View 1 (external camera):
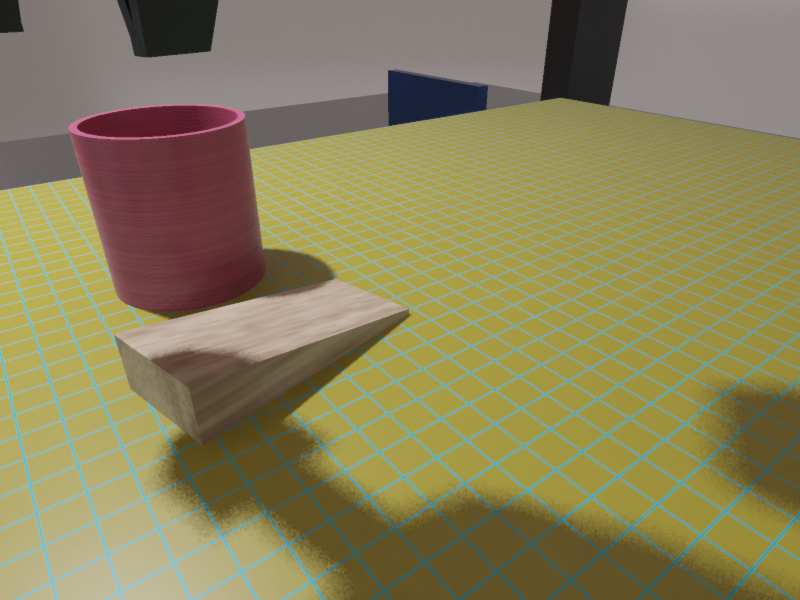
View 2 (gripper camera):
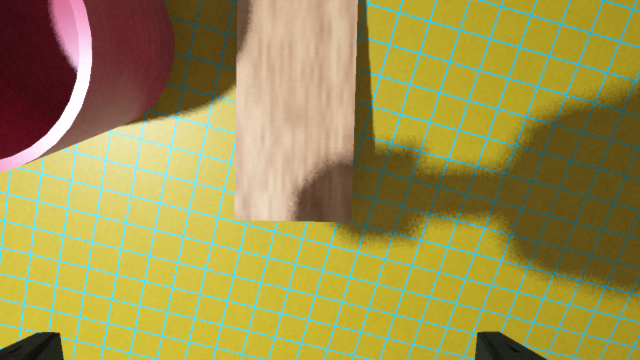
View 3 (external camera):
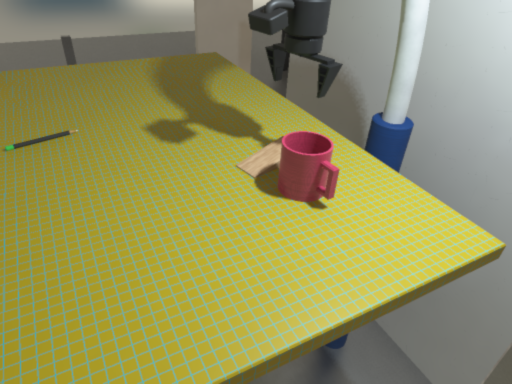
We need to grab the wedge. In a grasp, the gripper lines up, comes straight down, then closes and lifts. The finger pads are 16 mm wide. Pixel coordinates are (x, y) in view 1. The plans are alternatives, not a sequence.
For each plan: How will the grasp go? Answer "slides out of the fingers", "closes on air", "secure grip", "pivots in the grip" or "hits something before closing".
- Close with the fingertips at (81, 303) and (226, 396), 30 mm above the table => closes on air
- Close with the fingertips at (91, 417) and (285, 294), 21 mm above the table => slides out of the fingers
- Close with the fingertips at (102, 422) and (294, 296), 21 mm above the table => slides out of the fingers
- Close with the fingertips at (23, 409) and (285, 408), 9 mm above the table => slides out of the fingers
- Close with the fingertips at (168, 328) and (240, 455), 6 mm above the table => hits something before closing
